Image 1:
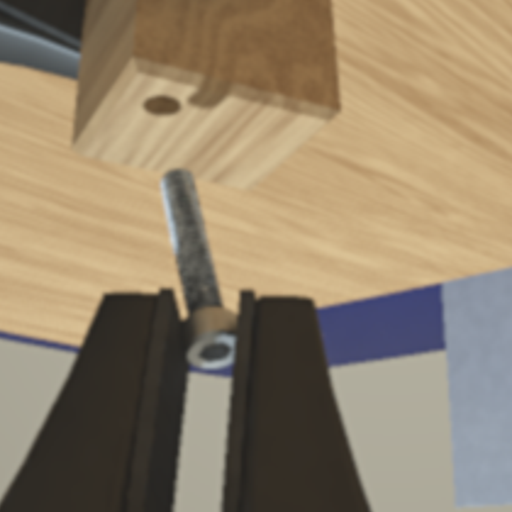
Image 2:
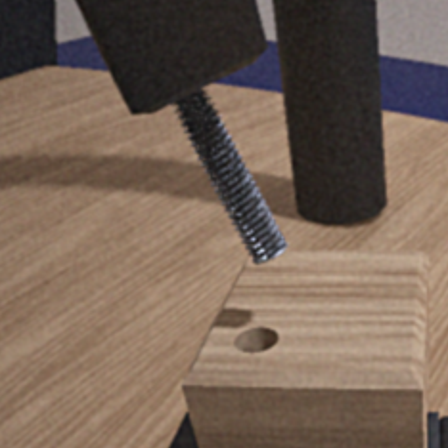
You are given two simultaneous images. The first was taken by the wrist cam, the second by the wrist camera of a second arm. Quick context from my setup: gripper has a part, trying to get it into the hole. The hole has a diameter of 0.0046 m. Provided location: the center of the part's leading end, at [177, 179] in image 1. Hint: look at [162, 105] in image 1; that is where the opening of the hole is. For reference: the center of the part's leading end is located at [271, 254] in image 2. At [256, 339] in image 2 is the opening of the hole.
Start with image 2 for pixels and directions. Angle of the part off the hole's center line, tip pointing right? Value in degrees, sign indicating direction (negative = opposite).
20
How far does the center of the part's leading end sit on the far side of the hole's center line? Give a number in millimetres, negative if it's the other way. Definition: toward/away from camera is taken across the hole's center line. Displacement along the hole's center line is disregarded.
2
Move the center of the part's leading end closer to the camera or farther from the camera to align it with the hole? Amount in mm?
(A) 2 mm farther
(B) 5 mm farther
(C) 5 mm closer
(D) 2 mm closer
D
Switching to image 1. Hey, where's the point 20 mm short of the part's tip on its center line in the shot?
[207, 317]
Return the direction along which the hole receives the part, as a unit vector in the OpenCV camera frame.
[-0.10, -0.88, 0.47]
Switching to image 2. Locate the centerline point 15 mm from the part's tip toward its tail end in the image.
[199, 117]
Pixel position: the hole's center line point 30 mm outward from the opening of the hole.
[218, 34]
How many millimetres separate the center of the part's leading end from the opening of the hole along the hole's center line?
8 mm
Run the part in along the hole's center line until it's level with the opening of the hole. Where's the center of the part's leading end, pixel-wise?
[280, 324]
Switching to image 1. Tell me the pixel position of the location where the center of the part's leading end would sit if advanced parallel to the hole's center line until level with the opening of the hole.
[178, 118]
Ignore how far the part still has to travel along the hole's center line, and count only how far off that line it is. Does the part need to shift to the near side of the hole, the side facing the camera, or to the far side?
near
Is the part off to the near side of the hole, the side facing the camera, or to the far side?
far
